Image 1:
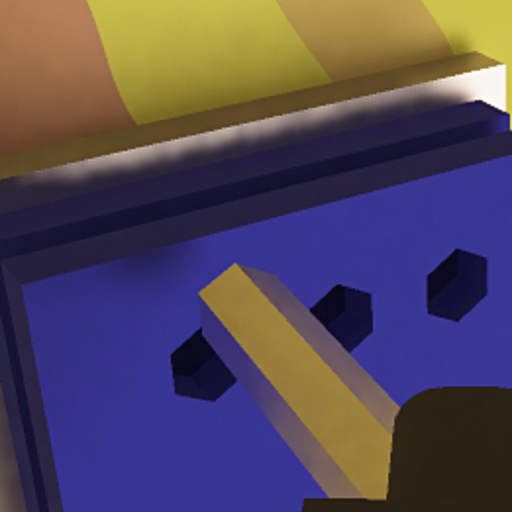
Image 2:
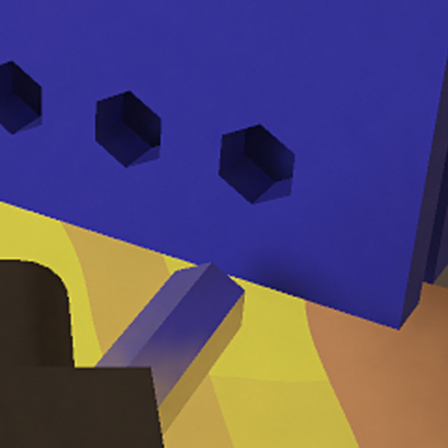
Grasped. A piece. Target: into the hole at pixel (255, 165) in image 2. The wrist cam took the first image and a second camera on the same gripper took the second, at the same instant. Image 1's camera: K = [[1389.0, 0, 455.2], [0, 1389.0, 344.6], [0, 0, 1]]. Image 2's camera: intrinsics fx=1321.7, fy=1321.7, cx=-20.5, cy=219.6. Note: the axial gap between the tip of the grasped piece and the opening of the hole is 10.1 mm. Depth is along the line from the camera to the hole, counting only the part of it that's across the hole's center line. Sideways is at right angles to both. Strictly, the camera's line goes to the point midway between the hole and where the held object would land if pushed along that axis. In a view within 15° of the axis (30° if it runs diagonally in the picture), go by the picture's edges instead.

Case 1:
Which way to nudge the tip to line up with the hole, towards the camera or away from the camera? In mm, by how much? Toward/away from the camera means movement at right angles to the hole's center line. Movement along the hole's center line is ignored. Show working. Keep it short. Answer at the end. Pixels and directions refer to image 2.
Image 2: tip at (210, 296), hole at (255, 165)
Image 1: tip at (237, 302), hole at (209, 363)
Let g be the gap along the axis, d the offset away from image 2's camera, and s the offset downward in image 2
s ≈ 7.2 mm
In image 2 it looks 13.8 mm out along the axis: 0.56 g + 0.83 d - 0.03 s = 13.8
In image 1 it looks -2.5 mm out along the axis: 0.59 g - 0.32 d - 0.74 s = -2.5
Solving: g = 10.2 mm, d = 10.0 mm
Final answer: 10.0 mm towards
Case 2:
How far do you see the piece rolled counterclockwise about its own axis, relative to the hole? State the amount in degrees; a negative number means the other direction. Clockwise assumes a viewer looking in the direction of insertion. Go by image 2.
0
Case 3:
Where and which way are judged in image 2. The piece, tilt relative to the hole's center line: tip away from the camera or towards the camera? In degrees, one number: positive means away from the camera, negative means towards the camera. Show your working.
Tip at (210, 296)
10 mm back along its center line: (176, 339)
If it were straight, that would be at (168, 337)
The difference has a component of 3.6 px towards the camera
At about 6.9 px/mm, that's 3.6 / 6.9 = 0.5 mm
Its rear end leans asin(0.5 / 10) = 3° that way, so its tip points away from the camera
Final answer: 3
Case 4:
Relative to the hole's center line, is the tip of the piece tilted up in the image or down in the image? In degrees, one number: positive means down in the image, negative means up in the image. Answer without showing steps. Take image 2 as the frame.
-4
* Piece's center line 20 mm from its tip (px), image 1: (313, 392)
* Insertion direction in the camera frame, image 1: [-0.55, -0.41, 0.73]
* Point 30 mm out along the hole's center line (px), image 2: (127, 280)
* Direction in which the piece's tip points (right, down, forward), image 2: [0.50, -0.43, 0.75]
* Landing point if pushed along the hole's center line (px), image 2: (248, 257)
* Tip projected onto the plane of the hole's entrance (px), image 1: (196, 266)
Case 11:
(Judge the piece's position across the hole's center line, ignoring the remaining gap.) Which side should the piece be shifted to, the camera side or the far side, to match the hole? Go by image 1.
The far side, 10.4 mm.
